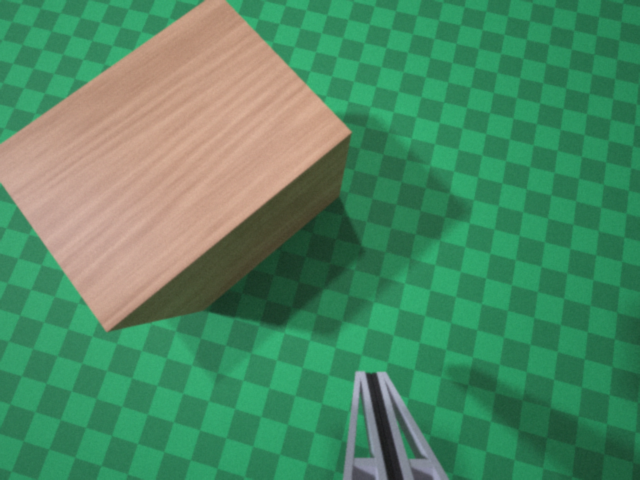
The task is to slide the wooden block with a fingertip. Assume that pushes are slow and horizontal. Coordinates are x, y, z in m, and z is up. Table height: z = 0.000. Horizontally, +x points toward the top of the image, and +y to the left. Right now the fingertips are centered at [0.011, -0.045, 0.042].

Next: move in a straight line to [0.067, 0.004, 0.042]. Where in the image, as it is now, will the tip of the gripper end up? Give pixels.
[223, 204]

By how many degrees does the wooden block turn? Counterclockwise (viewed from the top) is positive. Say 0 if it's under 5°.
0
